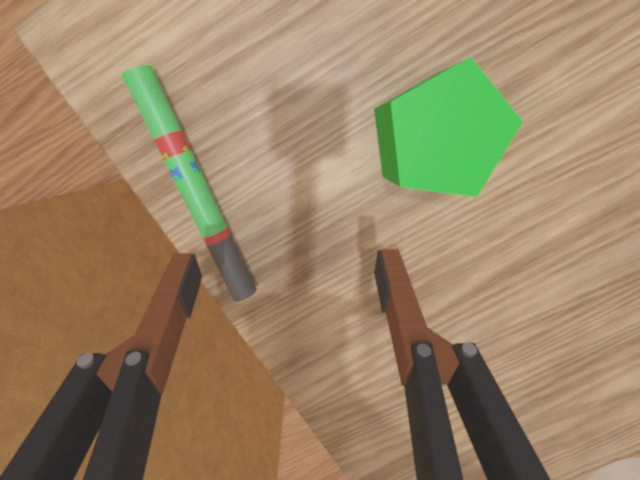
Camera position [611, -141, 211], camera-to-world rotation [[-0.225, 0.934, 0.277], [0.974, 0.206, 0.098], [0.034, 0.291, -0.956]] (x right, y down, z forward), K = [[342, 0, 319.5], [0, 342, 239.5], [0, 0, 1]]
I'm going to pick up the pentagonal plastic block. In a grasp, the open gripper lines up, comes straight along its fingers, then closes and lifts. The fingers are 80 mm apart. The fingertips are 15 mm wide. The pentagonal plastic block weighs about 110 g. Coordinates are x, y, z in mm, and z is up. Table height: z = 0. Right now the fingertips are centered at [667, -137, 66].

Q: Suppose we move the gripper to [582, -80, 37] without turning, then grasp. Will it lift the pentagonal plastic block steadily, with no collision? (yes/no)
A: yes

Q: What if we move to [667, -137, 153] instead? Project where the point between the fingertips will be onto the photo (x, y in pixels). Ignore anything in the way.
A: [264, 414]

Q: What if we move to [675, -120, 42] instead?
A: [319, 268]

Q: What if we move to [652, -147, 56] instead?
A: [276, 222]

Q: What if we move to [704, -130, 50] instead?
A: [289, 319]

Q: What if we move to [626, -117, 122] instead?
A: [381, 213]

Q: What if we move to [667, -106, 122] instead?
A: [377, 348]

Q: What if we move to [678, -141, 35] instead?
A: [281, 260]

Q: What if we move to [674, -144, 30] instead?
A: [276, 249]
